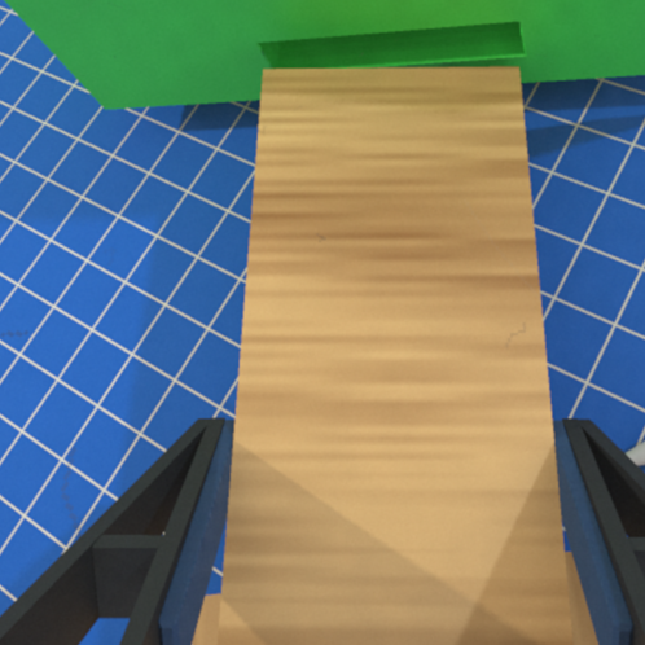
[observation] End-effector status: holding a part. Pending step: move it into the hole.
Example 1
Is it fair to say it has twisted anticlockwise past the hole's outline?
No

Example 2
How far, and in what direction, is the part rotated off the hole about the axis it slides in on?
13.2 degrees clockwise

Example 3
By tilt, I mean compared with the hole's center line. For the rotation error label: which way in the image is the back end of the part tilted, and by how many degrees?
Right, 4.9°

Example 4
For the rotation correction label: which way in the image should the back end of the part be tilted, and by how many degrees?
Left, 4.9°

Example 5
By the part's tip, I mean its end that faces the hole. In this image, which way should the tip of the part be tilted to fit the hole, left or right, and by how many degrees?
Right, 4.9 degrees

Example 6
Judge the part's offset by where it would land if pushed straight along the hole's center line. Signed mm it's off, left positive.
-0.7 mm

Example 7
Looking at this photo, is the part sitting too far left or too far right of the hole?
It's sitting too far right.

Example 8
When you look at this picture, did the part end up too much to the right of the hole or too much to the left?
right

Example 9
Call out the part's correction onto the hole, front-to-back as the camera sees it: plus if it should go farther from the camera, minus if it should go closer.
-2.7 mm

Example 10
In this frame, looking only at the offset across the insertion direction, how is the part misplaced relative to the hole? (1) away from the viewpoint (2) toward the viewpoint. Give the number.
1

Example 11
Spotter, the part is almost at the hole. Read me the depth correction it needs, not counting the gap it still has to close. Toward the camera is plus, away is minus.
+2.7 mm

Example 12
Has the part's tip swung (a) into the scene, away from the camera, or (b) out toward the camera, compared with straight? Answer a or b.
a
